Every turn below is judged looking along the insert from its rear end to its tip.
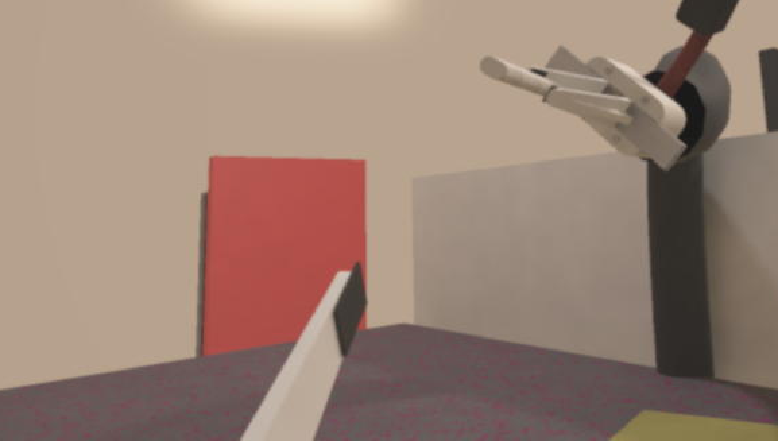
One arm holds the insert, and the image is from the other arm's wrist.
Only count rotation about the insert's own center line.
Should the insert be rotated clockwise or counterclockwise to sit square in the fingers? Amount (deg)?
11° counterclockwise
